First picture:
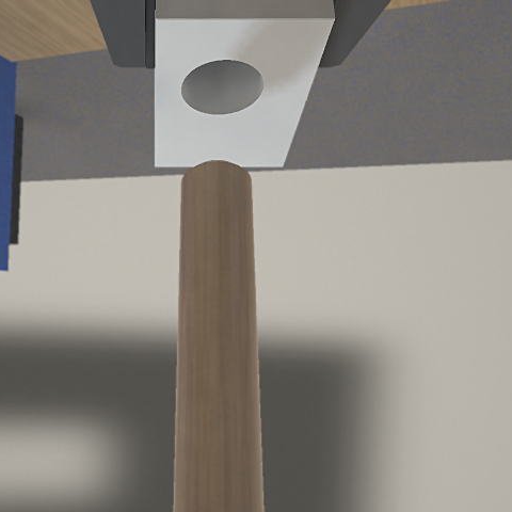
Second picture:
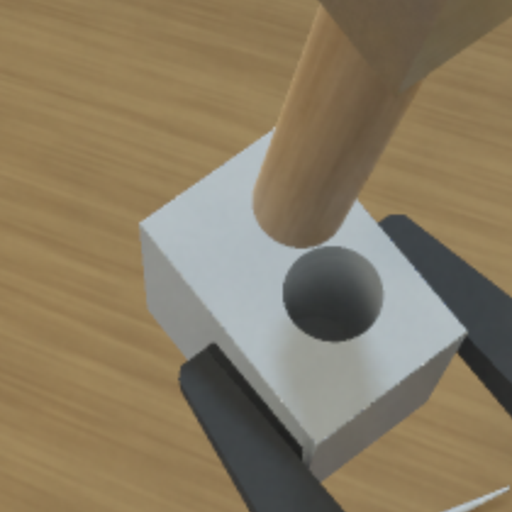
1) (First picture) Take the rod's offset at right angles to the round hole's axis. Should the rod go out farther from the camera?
No
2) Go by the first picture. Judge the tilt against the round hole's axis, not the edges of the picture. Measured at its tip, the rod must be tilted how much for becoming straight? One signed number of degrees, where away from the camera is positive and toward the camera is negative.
-5.8°
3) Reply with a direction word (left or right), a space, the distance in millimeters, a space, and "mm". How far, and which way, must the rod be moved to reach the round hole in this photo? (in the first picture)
right 2 mm
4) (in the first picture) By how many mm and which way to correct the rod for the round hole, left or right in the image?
2 mm right
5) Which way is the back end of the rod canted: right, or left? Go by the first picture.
It's canted left.
